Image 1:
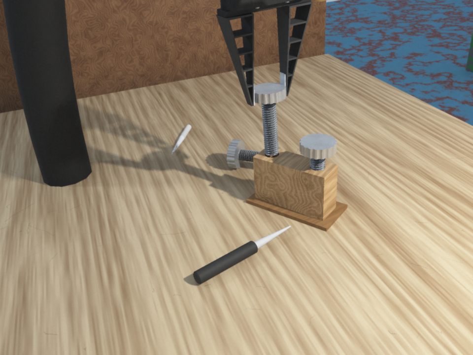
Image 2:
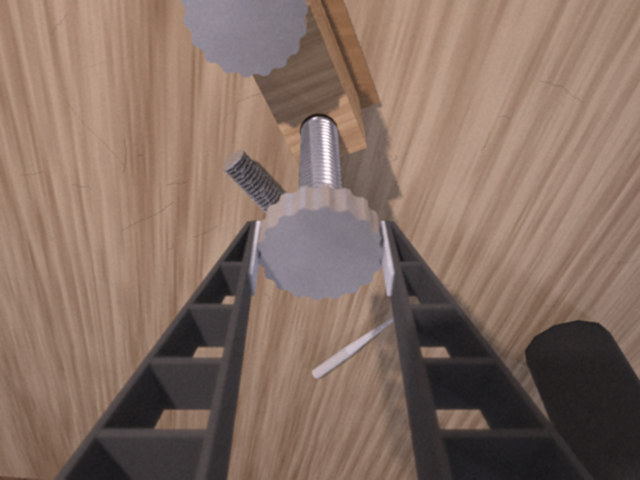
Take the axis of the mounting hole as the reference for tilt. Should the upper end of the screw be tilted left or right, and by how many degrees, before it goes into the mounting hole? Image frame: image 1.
Right, 1.6 degrees
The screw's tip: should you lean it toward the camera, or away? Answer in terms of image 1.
away
